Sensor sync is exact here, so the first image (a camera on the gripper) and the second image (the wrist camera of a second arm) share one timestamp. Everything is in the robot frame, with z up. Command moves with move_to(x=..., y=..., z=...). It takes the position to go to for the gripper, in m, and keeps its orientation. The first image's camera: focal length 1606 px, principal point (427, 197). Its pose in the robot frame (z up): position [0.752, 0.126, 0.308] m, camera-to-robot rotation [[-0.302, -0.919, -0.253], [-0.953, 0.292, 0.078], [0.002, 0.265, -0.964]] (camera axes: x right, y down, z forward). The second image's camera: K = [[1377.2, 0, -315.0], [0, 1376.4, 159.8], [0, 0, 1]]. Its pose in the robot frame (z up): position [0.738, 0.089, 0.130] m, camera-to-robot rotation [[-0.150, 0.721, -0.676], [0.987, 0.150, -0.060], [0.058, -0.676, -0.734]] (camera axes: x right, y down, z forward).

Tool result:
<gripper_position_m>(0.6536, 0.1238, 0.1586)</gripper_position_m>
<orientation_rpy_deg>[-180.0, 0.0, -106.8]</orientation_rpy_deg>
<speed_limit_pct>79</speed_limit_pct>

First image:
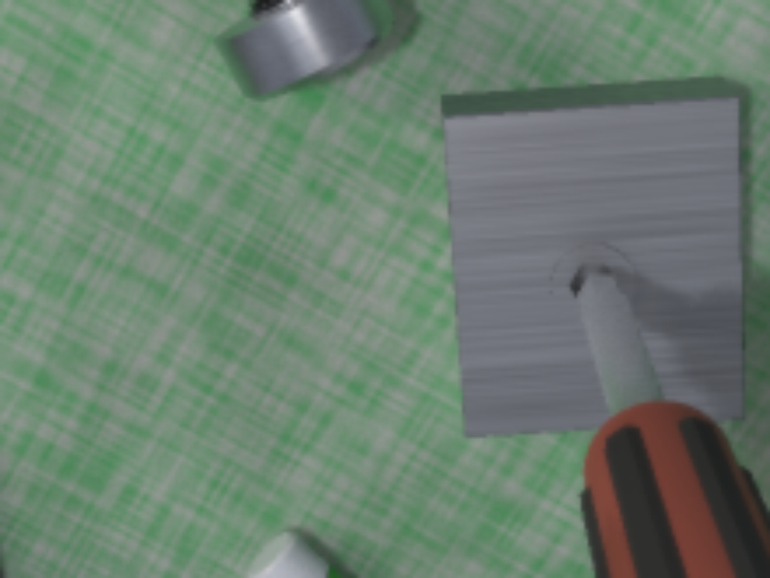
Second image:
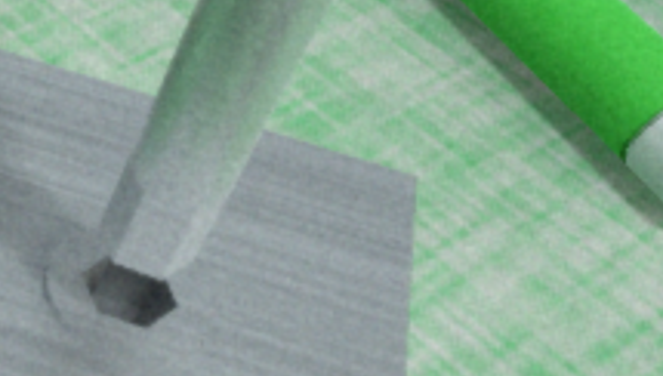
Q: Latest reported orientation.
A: [-180.0, 0.0, -106.8]

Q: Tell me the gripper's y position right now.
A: 0.1238 m

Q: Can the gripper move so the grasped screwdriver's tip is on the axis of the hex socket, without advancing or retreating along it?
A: move_to(x=0.6532, y=0.1245, z=0.1586)
